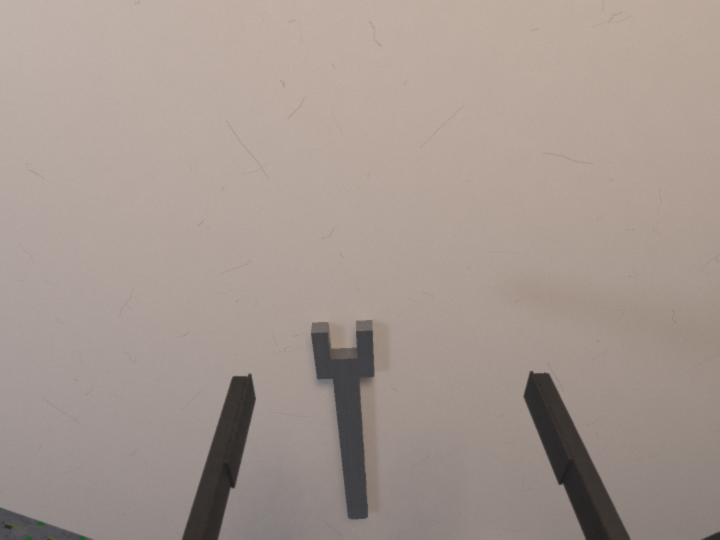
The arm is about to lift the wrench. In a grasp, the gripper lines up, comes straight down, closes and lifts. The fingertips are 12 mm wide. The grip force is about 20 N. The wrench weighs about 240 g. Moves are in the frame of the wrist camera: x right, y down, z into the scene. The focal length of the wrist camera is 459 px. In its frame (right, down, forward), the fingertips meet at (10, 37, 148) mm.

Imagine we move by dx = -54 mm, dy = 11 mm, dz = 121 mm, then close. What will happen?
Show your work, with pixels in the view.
Open fingertips: (210, 352) and (360, 351)
Their height above the table: 3 mm
Way in: a finger hits the wrench at (360, 358).
Answer: A finger hits the wrench on the way in.
